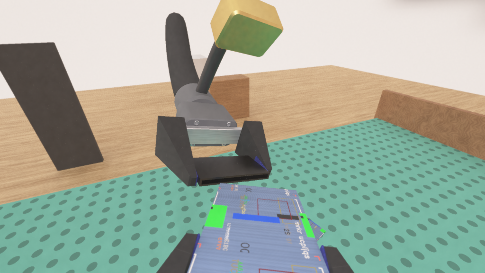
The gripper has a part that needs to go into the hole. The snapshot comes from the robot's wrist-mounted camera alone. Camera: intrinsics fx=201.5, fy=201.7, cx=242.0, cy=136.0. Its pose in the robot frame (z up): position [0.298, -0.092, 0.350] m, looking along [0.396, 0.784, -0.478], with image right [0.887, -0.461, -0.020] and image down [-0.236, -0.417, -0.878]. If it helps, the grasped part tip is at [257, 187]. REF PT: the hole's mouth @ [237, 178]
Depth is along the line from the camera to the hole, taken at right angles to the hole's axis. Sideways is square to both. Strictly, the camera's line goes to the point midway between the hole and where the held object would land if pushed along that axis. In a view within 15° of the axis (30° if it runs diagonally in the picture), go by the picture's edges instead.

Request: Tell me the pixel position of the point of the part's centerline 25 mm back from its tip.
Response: [258, 207]
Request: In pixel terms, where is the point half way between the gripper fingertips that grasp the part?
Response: [259, 243]
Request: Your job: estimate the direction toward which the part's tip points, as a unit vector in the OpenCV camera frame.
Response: [0.06, -0.23, 0.97]
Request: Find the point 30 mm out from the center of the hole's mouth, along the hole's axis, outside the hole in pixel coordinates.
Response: [258, 201]
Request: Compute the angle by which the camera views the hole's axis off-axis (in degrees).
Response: 40
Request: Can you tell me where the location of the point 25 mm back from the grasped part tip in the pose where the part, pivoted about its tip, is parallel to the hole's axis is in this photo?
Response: [279, 208]
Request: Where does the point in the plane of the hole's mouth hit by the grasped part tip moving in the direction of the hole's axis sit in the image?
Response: [246, 176]
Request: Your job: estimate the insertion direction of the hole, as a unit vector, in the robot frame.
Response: [0.00, 0.99, -0.13]
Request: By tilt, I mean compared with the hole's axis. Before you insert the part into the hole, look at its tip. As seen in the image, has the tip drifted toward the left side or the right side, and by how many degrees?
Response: The right side, 20 degrees
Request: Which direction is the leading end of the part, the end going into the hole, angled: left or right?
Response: right
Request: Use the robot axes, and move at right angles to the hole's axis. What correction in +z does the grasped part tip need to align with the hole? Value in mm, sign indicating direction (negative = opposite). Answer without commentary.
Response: +0.5
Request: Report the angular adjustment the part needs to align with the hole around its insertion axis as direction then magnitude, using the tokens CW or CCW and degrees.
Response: CW 4
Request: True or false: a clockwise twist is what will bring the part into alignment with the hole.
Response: True
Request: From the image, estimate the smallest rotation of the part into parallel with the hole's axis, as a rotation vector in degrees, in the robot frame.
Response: [9, 4, 29]
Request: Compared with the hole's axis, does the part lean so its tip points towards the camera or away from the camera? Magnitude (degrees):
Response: 24° away
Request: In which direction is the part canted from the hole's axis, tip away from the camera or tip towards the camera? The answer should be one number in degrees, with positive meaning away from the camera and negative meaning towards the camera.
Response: +24
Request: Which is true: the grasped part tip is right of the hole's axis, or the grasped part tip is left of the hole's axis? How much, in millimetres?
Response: 6.5 mm right
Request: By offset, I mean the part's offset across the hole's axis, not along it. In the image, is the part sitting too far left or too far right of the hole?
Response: Right
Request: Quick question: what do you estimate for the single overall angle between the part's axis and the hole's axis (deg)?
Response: 31
